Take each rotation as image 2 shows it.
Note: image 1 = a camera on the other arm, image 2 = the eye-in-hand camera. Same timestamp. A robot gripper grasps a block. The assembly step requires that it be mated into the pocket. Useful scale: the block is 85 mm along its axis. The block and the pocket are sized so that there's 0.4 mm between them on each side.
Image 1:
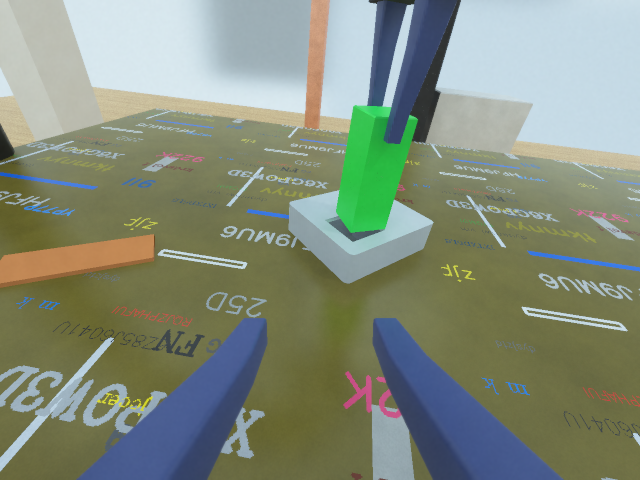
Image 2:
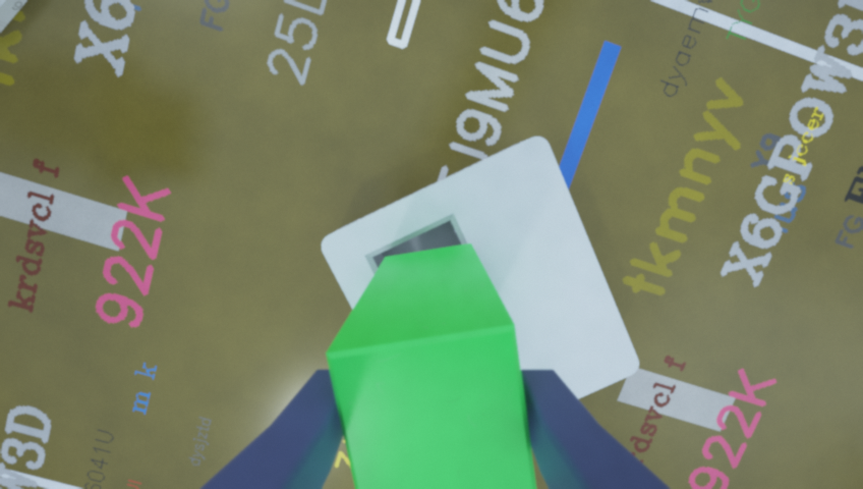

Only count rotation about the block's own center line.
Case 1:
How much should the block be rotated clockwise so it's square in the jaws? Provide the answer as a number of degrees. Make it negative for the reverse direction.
+9
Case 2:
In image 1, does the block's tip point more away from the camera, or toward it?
away
